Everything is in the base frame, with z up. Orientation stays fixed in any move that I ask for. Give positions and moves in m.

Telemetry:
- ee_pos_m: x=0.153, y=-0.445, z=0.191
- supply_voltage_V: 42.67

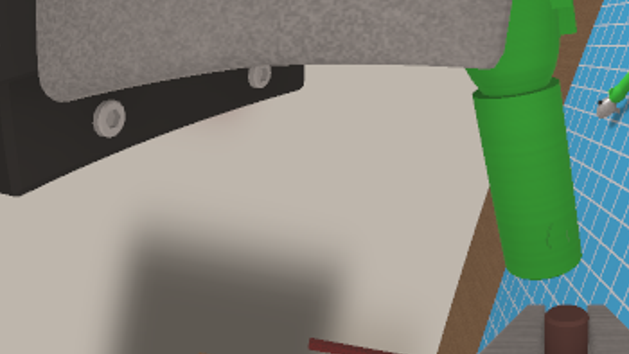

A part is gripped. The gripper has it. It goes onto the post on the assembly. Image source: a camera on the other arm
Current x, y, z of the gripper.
x=0.153, y=-0.445, z=0.191
